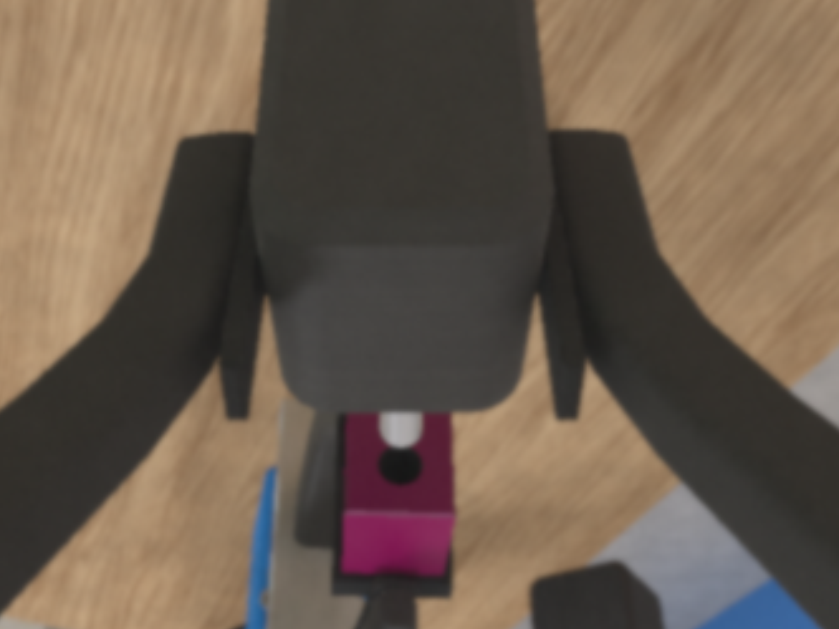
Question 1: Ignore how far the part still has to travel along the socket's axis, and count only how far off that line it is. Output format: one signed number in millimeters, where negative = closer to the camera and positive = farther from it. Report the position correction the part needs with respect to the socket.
6
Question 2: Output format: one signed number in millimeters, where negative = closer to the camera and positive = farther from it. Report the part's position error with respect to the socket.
-6
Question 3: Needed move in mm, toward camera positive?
-6 mm
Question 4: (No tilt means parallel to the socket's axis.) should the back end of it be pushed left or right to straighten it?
right
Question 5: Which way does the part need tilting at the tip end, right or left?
Left
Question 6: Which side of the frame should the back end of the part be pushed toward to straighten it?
Right
